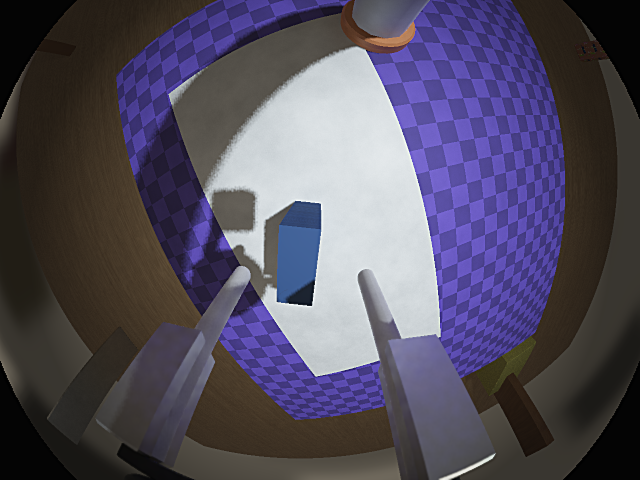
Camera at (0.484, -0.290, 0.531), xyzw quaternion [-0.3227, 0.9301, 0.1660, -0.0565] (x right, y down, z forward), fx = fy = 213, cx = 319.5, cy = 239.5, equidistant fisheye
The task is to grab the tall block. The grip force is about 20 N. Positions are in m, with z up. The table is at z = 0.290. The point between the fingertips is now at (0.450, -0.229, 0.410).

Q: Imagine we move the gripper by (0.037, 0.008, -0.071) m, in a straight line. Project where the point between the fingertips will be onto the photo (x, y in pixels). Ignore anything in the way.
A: (273, 222)

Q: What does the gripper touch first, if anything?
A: The tall block

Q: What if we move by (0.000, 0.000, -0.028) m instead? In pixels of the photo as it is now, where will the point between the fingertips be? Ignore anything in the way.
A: (305, 257)

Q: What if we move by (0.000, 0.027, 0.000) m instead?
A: (280, 301)

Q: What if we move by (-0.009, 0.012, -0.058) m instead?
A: (308, 258)

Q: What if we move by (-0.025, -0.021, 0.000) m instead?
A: (353, 274)

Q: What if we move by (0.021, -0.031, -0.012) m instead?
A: (306, 215)

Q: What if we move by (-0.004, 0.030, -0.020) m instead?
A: (287, 291)

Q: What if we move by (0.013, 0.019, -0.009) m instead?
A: (274, 276)

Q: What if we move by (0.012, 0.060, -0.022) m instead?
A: (252, 301)
